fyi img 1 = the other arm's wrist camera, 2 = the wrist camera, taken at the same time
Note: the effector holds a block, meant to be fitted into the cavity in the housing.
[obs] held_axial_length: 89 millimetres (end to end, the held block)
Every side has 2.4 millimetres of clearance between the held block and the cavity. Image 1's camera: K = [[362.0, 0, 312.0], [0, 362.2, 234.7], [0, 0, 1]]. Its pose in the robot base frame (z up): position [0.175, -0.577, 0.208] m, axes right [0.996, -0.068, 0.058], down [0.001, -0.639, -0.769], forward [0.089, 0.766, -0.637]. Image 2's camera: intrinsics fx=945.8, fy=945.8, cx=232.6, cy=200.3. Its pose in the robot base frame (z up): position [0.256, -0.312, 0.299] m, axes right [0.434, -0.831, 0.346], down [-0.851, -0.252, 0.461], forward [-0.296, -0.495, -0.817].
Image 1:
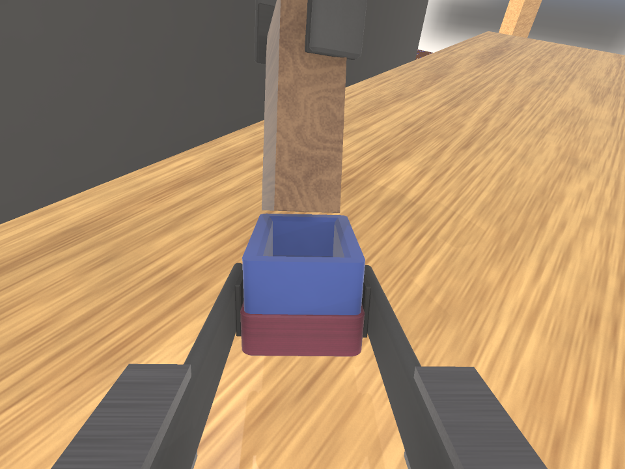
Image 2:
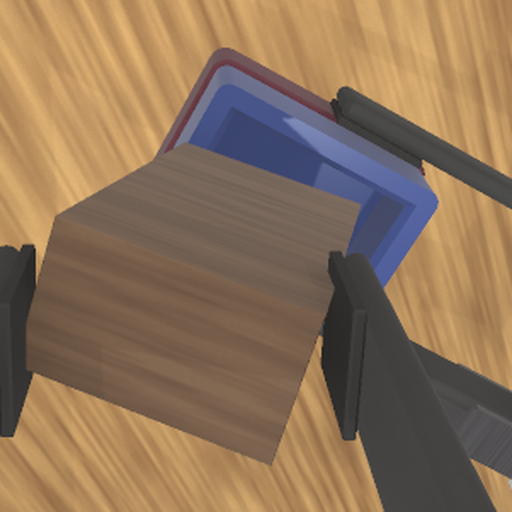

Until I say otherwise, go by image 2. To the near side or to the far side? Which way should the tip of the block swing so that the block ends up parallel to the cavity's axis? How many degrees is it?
11 degrees to the near side

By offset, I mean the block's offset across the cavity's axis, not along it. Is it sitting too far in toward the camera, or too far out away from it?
Too far in toward the camera

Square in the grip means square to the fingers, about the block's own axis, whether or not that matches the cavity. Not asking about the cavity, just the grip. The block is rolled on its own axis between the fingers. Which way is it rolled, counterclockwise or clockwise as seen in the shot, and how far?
Clockwise, 16°

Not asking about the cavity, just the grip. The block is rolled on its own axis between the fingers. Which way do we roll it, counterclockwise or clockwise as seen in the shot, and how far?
Counterclockwise, 16°
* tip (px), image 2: (255, 223)
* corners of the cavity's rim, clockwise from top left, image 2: (234, 116), (406, 208), (341, 307), (173, 223)

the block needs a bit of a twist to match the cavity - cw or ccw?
cw

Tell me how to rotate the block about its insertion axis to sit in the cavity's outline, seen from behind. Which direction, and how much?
Clockwise, 12 degrees
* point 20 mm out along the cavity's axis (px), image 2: (297, 245)
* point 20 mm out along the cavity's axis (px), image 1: (304, 190)
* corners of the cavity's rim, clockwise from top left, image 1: (272, 217), (334, 218), (345, 255), (262, 254)
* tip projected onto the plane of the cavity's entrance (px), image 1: (296, 227)
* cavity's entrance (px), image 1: (303, 233)

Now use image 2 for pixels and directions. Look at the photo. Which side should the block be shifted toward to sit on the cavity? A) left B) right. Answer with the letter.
B

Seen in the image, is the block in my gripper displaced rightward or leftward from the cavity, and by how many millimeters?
Leftward, 9.2 mm
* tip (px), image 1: (296, 211)
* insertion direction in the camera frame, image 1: [-0.03, 0.95, 0.32]
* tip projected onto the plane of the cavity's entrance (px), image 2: (253, 212)
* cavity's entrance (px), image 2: (290, 215)
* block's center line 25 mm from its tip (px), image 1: (298, 158)
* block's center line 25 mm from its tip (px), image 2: (236, 247)

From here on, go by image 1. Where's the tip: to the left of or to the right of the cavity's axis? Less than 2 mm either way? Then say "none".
left

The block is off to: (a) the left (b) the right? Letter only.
a
